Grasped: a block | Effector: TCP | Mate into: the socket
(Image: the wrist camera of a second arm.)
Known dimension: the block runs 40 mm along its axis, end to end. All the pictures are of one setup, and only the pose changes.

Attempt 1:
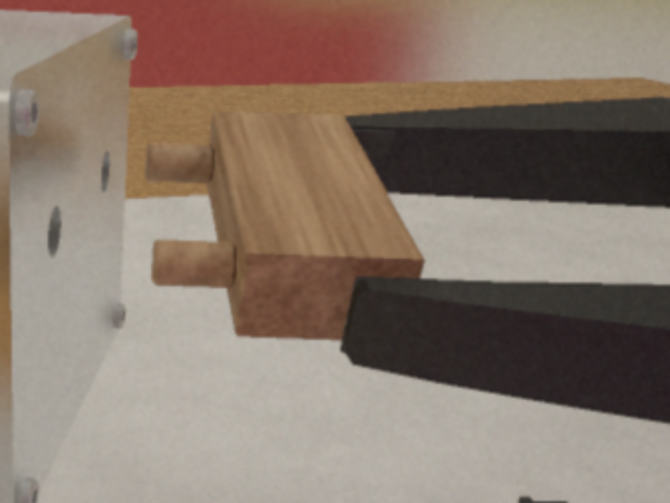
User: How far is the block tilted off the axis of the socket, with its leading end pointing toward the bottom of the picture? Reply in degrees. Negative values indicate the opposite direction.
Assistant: 3

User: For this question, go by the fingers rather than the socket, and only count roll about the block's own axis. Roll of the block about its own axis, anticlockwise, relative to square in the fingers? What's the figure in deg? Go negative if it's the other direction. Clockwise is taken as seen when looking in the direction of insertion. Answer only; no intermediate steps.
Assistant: 0

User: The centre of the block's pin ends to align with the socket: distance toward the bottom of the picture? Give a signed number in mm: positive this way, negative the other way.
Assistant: -0.5

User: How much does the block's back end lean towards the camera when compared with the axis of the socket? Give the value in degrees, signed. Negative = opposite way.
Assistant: -11
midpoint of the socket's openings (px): (82, 198)
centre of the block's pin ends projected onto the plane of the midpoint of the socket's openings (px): (82, 201)

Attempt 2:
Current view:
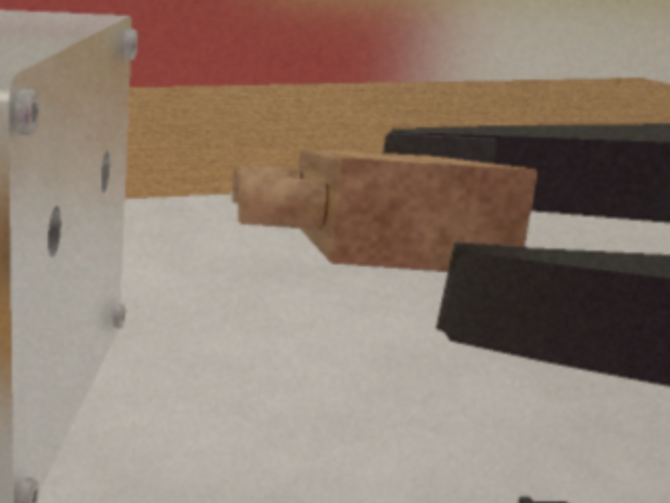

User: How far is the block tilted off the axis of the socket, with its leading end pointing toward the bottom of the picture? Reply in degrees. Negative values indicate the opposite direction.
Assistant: 1

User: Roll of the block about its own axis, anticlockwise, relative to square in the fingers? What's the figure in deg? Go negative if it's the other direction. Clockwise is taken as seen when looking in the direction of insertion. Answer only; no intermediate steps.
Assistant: -14

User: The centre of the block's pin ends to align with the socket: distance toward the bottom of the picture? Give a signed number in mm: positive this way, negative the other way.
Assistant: 3.7

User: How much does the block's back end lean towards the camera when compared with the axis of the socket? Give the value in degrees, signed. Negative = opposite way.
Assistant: -5
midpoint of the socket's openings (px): (82, 198)
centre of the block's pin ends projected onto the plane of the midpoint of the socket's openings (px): (83, 178)

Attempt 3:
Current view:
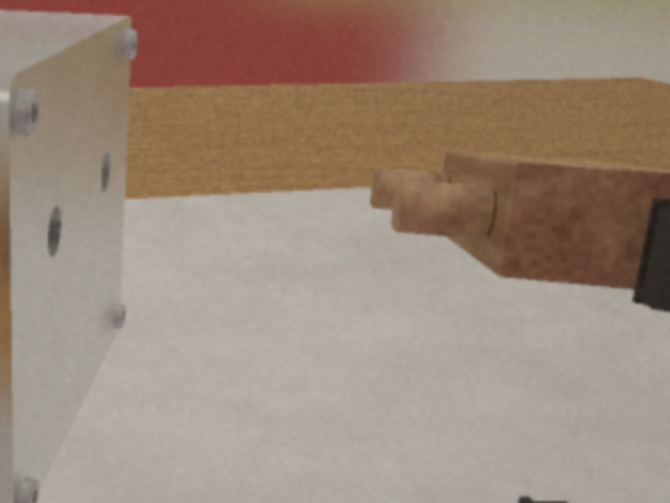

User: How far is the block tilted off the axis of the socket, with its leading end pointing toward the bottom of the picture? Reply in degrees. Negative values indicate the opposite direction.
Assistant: 0

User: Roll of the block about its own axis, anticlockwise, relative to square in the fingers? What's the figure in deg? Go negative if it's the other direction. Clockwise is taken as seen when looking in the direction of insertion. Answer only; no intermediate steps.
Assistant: 0

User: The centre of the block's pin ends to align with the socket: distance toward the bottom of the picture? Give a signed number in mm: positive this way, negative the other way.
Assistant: 4.8

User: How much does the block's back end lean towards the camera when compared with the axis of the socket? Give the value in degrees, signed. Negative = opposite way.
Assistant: 0
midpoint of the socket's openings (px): (82, 198)
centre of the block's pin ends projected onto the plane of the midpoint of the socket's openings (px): (78, 171)

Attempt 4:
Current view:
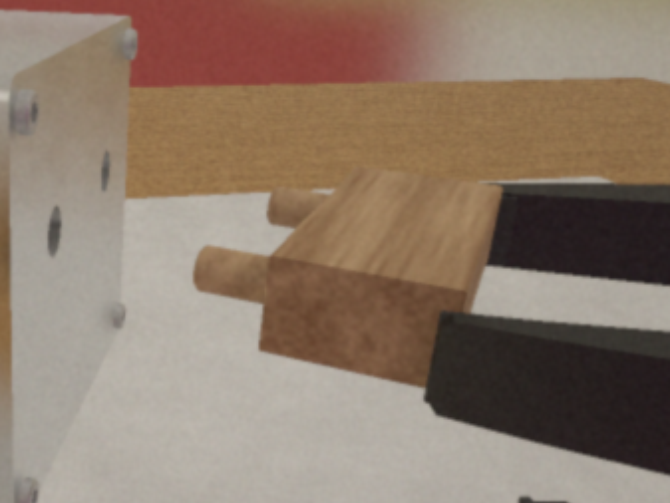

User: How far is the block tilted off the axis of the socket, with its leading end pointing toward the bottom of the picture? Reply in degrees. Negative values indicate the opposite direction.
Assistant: -4

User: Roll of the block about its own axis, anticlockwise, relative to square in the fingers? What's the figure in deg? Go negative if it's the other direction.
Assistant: 0

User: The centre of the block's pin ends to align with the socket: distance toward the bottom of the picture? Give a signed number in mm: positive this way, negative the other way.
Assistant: -3.7

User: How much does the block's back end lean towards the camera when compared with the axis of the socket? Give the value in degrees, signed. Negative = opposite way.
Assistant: 13
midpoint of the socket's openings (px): (82, 198)
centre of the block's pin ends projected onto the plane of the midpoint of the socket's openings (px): (81, 218)

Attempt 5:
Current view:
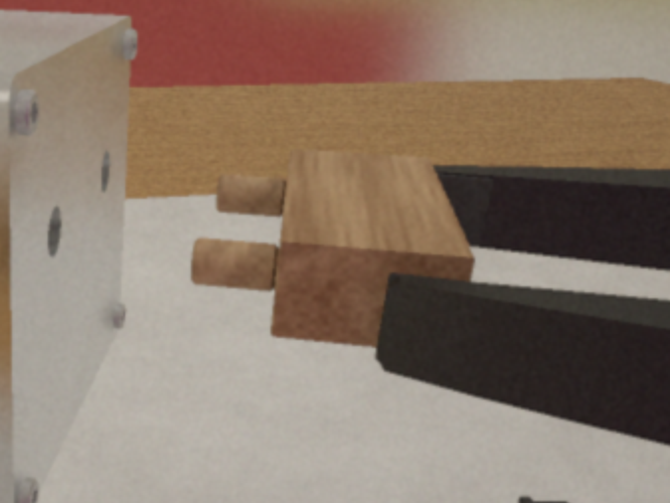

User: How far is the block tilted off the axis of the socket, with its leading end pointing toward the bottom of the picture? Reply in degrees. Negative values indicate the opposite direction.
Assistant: 1

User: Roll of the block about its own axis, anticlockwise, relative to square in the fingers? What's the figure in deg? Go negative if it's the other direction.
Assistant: 0

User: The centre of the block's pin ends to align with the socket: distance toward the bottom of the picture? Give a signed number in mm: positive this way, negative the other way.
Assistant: -2.5

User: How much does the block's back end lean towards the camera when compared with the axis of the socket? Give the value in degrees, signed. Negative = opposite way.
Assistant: 0
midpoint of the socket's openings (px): (82, 198)
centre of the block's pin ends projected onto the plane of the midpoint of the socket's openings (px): (82, 212)

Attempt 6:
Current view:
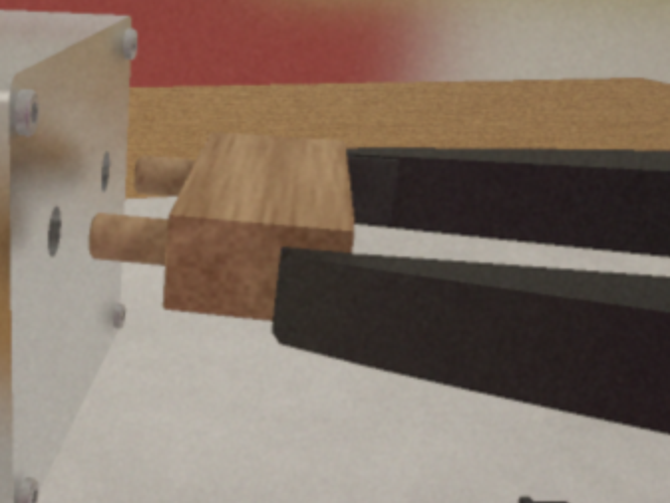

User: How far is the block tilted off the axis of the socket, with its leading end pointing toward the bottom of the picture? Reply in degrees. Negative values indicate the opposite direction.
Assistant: 0

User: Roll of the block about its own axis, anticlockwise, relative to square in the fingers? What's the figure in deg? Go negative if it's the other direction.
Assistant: 0

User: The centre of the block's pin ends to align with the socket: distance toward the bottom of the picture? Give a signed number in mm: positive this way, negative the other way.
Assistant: 0.0

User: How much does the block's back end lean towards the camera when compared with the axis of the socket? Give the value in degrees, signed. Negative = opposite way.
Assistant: 0
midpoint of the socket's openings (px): (82, 198)
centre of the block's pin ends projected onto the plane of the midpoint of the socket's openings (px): (82, 198)

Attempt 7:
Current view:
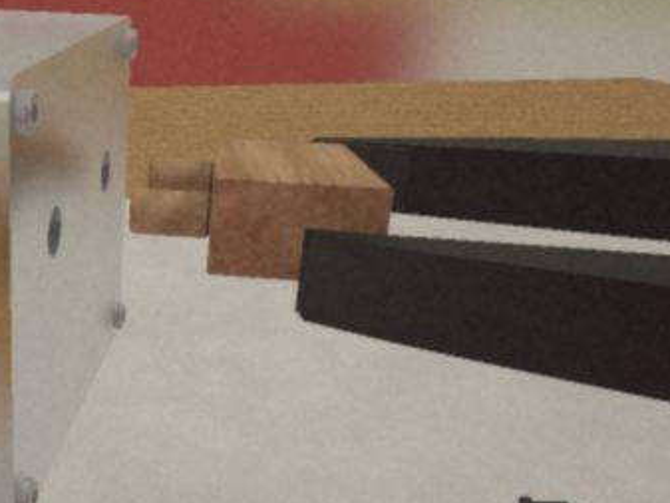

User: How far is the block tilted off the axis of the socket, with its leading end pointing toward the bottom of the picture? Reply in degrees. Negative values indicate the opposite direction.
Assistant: 1

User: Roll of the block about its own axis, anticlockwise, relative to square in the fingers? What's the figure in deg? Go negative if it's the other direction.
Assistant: -6

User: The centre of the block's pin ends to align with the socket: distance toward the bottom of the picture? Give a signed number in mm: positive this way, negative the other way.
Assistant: 2.2

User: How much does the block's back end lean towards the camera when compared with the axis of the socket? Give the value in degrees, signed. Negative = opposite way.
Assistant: -4
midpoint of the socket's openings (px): (82, 198)
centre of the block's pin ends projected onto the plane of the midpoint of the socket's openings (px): (90, 187)

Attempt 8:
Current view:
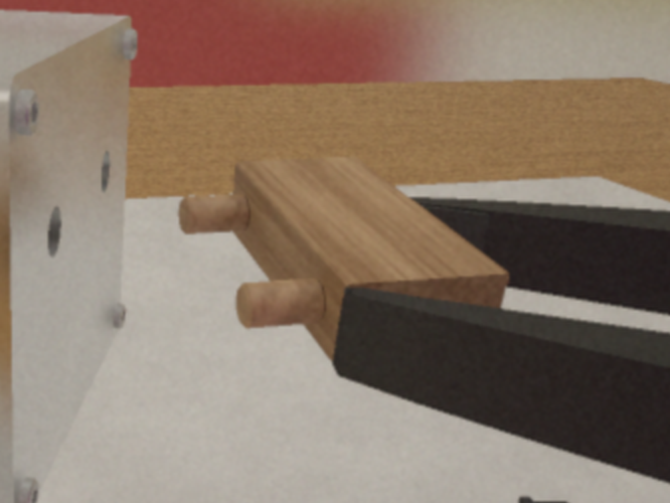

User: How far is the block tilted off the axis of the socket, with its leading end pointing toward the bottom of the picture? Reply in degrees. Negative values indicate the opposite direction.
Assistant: 8

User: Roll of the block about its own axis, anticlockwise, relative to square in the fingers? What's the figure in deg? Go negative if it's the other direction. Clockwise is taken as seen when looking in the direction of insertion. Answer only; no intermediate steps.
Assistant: 5

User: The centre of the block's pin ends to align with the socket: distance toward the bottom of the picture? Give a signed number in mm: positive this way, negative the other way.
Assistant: -8.4

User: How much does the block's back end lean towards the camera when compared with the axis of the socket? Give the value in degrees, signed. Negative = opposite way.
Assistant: -20
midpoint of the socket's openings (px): (82, 198)
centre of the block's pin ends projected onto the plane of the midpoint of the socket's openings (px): (82, 243)
